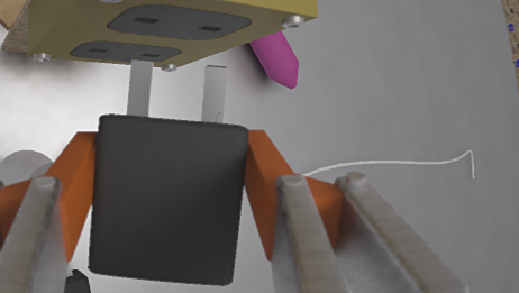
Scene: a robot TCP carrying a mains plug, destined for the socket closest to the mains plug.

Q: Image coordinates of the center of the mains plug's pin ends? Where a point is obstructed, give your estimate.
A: (179, 62)

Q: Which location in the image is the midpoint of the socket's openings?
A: (178, 24)

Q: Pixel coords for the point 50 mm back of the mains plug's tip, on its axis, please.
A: (164, 227)

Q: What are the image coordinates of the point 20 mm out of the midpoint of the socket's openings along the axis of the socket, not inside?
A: (179, 90)

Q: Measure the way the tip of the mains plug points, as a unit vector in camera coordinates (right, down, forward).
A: [0.09, -0.99, 0.08]

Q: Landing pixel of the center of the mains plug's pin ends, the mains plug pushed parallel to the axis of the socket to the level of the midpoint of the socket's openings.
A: (179, 24)

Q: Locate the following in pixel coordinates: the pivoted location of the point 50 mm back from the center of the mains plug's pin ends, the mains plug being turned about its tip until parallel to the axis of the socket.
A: (181, 232)

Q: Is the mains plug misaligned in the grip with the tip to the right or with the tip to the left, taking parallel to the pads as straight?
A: Right

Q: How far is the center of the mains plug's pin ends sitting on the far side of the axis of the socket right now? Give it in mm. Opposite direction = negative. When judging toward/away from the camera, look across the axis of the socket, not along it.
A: -0.2

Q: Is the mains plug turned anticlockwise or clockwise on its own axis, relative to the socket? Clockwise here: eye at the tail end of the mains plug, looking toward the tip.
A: Anticlockwise

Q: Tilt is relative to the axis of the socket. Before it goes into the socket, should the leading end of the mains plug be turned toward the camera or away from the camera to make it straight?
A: away

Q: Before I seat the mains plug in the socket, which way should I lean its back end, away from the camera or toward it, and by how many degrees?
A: Toward the camera, by 6 degrees.

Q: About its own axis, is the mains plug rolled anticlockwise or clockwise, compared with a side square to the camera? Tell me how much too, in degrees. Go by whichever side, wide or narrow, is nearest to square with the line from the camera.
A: 0°

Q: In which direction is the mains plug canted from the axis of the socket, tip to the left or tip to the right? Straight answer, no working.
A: Right

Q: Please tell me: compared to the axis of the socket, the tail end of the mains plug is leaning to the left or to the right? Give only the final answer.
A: Left
